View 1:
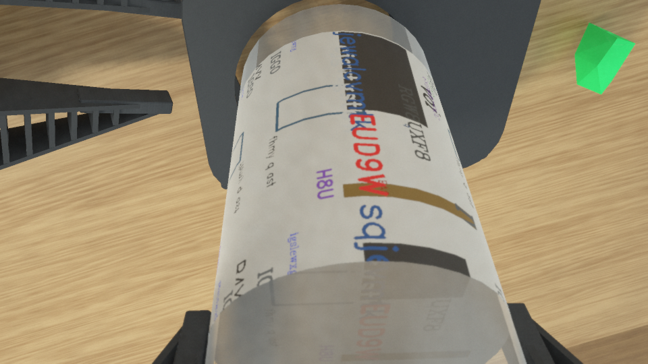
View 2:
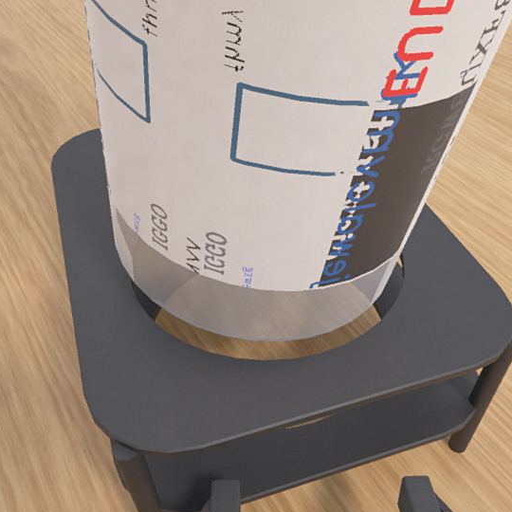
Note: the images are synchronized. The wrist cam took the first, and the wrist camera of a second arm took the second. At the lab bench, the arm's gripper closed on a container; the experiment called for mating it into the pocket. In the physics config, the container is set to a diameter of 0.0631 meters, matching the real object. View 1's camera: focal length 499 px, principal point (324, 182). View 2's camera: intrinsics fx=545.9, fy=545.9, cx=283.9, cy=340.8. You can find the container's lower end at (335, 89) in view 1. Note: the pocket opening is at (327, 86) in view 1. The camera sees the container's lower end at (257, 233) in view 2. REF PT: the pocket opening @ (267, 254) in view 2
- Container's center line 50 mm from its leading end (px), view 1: (345, 198)
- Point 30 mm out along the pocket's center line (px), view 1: (345, 135)
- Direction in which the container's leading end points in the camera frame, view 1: [-0.04, -0.72, 0.69]
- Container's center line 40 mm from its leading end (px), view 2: (285, 63)
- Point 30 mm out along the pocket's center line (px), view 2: (266, 135)
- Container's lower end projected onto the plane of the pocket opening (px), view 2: (257, 251)
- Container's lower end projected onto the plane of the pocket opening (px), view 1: (332, 81)
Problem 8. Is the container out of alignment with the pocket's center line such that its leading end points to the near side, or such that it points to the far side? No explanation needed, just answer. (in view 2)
Far side
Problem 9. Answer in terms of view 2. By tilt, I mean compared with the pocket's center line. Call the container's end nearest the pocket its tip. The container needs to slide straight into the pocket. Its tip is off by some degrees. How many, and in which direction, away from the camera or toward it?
6 degrees, away from the camera.
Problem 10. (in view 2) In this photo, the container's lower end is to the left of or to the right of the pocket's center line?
Left
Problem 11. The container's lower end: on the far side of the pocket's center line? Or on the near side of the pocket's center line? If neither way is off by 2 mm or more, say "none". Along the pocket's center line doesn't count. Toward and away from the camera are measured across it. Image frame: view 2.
none
